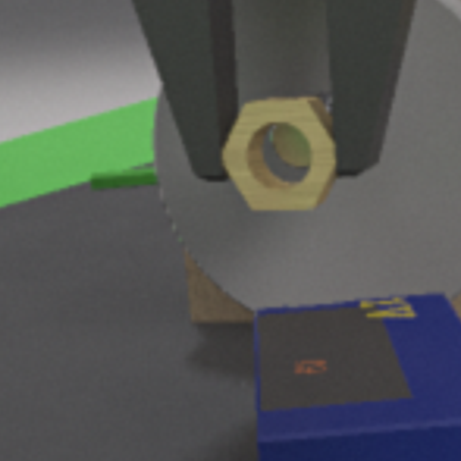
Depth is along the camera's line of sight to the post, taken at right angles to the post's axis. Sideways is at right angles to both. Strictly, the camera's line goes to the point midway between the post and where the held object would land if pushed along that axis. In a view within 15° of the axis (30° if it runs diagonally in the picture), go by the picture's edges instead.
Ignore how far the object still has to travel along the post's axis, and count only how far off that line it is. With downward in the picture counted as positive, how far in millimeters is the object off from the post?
+1.5 mm
